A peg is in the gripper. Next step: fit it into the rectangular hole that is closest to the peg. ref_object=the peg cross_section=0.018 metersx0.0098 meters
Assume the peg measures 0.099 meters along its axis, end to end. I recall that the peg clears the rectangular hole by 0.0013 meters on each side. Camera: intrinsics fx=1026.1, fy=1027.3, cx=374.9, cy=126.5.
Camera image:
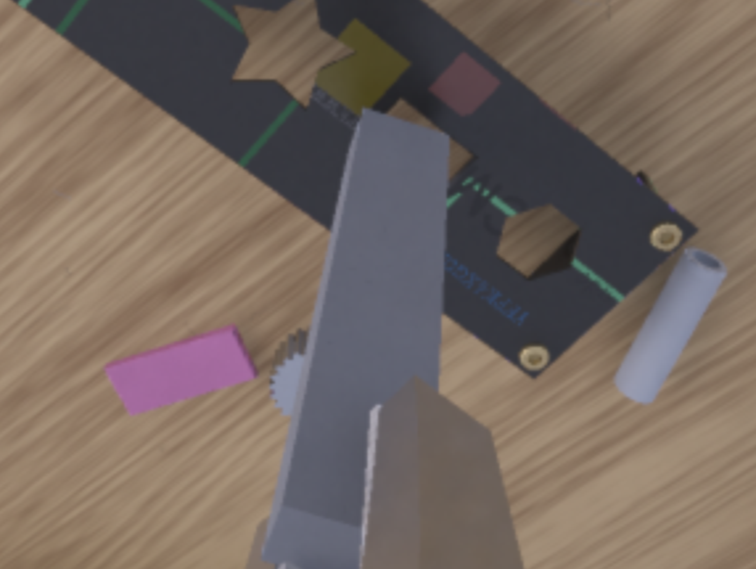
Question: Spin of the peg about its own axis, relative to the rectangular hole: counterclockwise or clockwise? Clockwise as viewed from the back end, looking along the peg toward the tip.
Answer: Counterclockwise

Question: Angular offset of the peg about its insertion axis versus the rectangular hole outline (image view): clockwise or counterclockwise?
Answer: counterclockwise

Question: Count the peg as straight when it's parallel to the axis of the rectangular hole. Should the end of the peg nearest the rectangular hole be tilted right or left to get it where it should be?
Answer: left

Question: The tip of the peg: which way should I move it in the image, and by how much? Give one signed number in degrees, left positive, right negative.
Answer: 5°

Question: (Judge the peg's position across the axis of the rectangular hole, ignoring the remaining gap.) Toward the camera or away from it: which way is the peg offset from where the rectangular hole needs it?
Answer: Toward

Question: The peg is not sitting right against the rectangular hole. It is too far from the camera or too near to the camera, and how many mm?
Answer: Too near to the camera, by 6.2 mm.

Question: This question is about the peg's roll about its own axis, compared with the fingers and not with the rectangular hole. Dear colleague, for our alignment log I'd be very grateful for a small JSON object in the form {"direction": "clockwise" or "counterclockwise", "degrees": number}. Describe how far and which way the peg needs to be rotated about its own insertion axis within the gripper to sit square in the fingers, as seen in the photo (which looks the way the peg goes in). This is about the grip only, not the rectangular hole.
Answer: {"direction": "clockwise", "degrees": 22}

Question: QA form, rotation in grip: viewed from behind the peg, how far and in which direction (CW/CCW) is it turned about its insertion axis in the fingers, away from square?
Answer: 22° CCW

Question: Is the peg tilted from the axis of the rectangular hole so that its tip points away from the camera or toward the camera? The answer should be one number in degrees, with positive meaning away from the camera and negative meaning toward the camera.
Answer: -4
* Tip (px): (399, 141)
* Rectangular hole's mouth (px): (418, 149)
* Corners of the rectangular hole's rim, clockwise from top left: (400, 99), (474, 157), (435, 197), (362, 141)
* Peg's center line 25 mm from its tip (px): (390, 209)
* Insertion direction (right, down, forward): [0.00, -0.40, 0.92]
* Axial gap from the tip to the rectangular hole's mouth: 8.8 mm
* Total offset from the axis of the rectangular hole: 7.3 mm
